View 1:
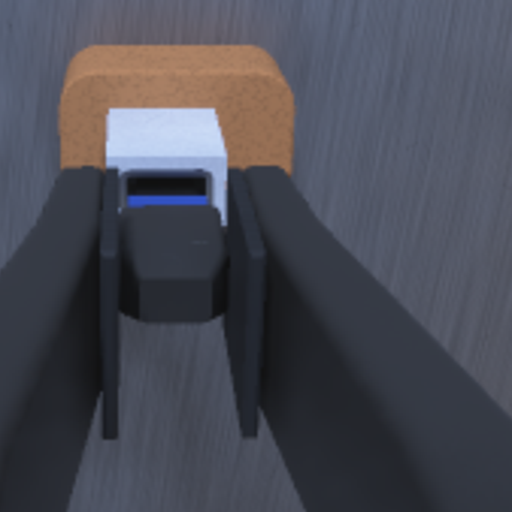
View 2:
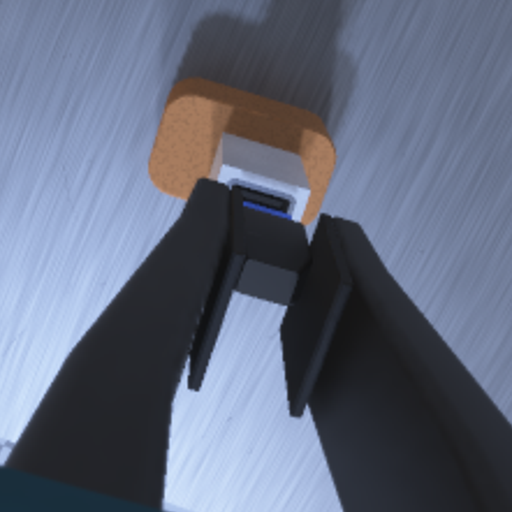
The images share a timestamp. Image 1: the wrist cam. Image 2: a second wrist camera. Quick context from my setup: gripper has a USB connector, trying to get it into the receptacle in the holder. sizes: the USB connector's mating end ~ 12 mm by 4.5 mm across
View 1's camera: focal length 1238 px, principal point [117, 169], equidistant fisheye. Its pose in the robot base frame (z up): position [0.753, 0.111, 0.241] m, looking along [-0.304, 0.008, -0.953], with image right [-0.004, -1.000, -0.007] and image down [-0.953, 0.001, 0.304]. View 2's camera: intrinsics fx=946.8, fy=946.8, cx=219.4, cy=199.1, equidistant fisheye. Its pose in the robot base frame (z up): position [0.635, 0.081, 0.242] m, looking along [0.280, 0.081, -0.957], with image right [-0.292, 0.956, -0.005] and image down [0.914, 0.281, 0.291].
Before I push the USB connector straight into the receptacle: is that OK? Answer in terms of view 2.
Yes. It's lined up and straight, so push it straight in.
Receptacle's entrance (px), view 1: [166, 191]
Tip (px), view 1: [167, 208]
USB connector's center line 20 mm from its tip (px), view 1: [171, 256]
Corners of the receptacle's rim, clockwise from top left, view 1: [126, 176], [206, 176], [205, 207], [126, 207]
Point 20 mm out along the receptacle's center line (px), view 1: [170, 236]
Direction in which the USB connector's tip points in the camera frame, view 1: [0.01, -0.30, 0.95]
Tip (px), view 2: [259, 216]
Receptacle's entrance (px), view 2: [258, 203]
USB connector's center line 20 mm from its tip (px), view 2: [263, 251]
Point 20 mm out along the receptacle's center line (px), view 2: [261, 234]
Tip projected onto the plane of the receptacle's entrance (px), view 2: [258, 204]
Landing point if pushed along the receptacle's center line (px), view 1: [165, 191]
